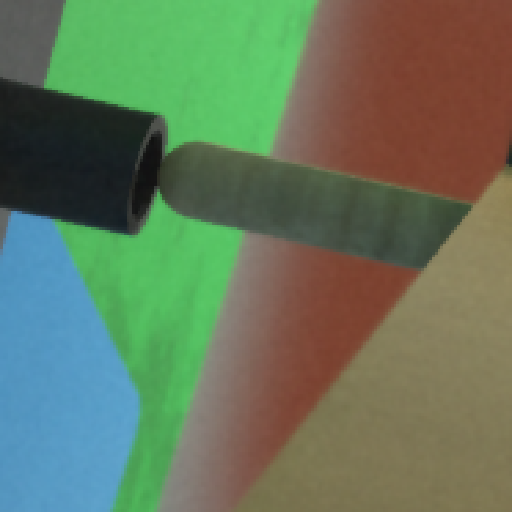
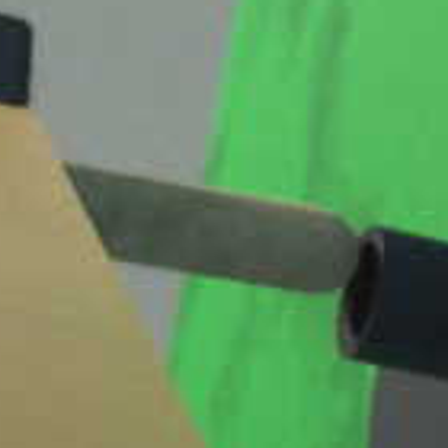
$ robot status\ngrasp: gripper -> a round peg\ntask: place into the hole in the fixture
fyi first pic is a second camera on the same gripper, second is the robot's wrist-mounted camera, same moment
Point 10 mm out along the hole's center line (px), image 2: (230, 262)
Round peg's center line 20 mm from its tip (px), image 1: (397, 225)
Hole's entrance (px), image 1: (148, 175)
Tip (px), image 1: (160, 171)
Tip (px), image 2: (356, 258)
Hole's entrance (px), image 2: (359, 291)

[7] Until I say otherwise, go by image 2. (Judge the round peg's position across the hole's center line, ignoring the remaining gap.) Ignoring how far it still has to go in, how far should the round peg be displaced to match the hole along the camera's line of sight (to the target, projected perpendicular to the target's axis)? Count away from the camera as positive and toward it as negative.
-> -2 mm
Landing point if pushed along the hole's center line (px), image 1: (157, 170)
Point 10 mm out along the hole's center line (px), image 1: (271, 203)
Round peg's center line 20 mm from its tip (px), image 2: (97, 212)
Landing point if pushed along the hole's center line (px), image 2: (358, 259)

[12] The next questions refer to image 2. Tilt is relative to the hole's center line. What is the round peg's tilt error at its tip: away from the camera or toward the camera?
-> The tip is off by 2° away from the camera.

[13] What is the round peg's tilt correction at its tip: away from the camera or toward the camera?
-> The tip needs 2° toward the camera.

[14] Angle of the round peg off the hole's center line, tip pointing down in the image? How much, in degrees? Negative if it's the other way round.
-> -3

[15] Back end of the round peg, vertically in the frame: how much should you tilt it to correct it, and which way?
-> 3°, up
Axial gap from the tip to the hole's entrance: 0 mm

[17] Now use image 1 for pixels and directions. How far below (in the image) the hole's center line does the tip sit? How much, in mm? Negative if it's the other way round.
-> -1

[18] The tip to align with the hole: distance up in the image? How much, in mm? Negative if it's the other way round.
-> -1
